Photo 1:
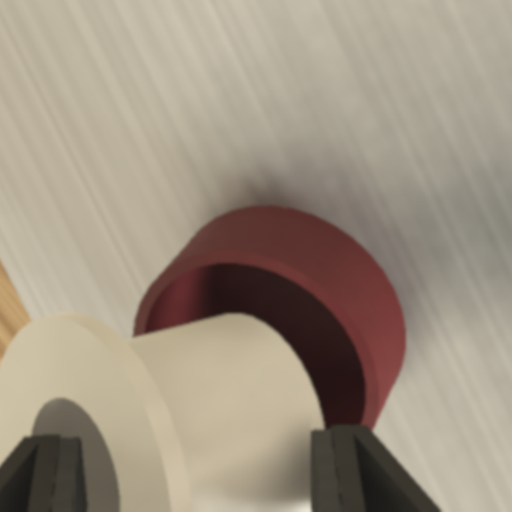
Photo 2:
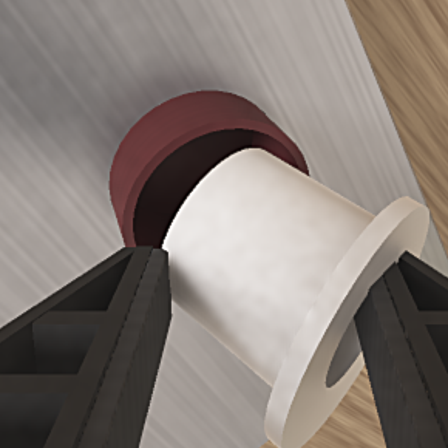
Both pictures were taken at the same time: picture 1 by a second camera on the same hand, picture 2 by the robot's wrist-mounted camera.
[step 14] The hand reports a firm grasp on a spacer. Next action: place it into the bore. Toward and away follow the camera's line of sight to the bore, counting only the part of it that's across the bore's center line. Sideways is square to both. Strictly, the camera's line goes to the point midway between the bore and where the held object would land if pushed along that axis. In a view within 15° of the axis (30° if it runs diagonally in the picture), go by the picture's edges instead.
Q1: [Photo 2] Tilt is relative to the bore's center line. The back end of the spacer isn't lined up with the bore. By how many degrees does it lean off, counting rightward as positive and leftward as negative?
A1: +20°

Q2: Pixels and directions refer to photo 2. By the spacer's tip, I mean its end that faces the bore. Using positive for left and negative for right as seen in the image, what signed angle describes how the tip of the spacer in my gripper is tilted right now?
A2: 20°

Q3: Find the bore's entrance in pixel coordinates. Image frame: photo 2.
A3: (222, 210)

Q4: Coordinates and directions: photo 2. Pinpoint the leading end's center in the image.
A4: (222, 223)

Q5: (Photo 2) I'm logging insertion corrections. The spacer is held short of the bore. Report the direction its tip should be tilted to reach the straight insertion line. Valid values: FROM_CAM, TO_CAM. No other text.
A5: FROM_CAM

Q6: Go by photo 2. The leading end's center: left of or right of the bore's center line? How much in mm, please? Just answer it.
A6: 0.9 mm left

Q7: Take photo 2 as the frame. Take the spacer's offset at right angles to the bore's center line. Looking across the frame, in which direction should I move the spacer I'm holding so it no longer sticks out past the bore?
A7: To the right.

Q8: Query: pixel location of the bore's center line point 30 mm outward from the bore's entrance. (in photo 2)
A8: (334, 390)

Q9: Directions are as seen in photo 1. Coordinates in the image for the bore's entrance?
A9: (251, 370)

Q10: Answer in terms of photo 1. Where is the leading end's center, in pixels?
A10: (250, 422)

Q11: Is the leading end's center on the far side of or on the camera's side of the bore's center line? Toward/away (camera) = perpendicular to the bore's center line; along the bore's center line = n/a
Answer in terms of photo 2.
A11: camera's side

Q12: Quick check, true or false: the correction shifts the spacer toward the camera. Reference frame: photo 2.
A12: False

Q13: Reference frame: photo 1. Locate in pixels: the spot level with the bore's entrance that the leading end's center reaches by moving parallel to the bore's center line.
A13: (269, 391)

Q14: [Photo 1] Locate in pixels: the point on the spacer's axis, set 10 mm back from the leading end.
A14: (169, 449)

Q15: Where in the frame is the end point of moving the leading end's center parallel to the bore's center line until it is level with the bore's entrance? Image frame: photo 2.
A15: (208, 201)

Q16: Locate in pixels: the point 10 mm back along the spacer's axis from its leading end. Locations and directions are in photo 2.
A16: (285, 268)
